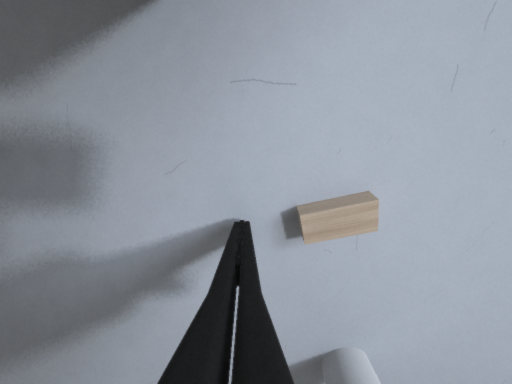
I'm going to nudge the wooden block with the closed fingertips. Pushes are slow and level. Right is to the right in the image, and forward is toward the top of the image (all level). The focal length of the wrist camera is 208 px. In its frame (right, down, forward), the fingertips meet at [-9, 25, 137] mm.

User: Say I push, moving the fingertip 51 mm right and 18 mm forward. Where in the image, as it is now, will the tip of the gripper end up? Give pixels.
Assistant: [323, 206]

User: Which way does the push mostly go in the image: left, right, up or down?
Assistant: right

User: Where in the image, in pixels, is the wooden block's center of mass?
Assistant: [336, 218]

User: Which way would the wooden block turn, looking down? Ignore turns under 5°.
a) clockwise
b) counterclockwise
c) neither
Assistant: a

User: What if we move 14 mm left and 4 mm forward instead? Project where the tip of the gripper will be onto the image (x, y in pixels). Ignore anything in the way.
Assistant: [220, 224]

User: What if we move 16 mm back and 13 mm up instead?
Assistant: [242, 262]
